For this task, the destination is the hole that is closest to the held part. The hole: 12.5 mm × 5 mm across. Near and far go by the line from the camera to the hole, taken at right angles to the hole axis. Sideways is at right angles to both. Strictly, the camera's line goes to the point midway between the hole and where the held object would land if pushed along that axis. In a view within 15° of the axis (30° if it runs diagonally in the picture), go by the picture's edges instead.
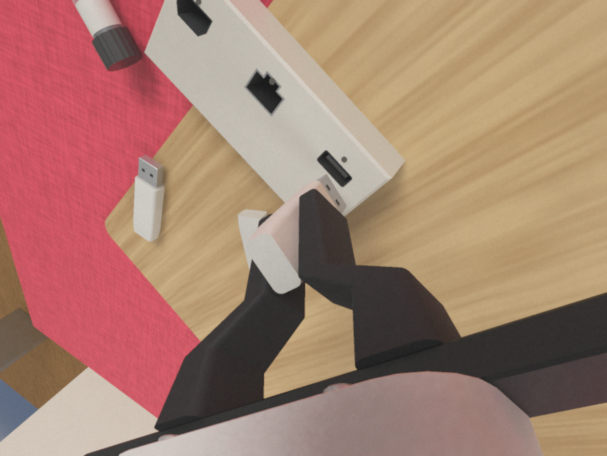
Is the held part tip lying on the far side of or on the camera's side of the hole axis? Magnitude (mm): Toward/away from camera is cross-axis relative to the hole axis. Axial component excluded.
0 mm

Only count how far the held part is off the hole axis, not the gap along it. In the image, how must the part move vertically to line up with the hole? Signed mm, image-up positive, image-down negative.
+5 mm

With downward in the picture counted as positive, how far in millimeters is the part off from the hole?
+5 mm

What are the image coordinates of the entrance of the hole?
x=334, y=168

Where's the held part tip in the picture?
x=331, y=193

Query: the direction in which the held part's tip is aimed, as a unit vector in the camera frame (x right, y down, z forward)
[0.30, -0.37, 0.88]

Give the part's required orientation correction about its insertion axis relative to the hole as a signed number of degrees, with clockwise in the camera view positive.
-12°

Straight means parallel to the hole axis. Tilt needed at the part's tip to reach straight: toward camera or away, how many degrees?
Toward, 13°

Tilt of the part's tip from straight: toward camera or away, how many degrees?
Away, 13°

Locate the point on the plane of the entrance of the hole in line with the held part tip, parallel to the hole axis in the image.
x=344, y=179

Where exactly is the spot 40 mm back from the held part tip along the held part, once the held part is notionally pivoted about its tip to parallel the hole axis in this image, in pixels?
x=263, y=261
